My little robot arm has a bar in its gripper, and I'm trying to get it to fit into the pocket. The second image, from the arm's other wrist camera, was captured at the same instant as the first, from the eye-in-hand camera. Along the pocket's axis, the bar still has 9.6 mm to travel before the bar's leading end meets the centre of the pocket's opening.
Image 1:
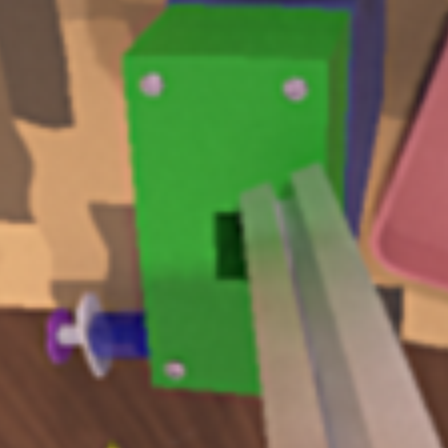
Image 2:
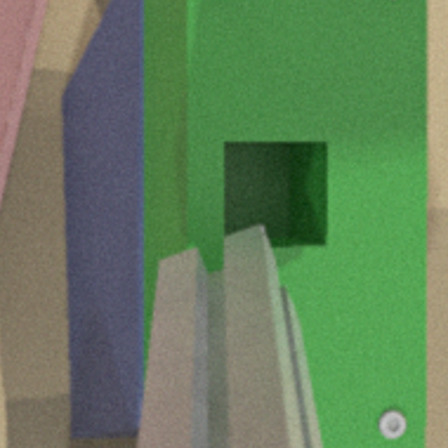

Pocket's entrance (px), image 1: [254, 248]
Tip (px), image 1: [295, 214]
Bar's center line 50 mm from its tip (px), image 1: [324, 314]
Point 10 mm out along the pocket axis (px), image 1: [244, 273]
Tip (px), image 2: [229, 290]
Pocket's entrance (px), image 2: [276, 194]
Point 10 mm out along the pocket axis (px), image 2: [295, 197]
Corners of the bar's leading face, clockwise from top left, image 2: [159, 260], [261, 223], [299, 321], [198, 356]
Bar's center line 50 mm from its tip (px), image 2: [235, 430]
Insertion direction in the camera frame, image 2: [-0.12, -0.02, 0.99]
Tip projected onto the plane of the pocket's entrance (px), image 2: [213, 284]
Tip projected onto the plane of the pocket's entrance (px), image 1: [303, 192]
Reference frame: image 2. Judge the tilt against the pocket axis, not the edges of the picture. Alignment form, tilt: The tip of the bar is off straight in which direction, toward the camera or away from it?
The tip is off straight by 9.7° away from the camera.
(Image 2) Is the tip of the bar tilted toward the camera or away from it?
away
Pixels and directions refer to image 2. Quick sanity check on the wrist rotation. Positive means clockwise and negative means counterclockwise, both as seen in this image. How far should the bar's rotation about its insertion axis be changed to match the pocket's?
22.5°
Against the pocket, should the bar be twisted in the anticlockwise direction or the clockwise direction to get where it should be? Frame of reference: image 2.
clockwise
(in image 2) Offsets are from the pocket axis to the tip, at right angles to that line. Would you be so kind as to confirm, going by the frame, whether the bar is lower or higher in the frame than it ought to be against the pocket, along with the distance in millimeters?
Lower, 15.1 mm
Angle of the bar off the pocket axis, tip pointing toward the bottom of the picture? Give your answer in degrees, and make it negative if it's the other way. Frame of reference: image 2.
-14.4
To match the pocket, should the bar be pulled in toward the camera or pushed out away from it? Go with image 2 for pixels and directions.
Pushed out
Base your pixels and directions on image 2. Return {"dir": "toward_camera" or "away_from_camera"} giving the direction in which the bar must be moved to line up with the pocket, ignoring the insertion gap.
{"dir": "away_from_camera"}
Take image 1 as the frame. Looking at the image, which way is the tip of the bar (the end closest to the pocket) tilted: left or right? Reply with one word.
left
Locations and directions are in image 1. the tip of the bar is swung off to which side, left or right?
left
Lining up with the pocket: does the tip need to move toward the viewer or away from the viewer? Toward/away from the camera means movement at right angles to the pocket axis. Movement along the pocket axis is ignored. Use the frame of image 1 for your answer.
Away
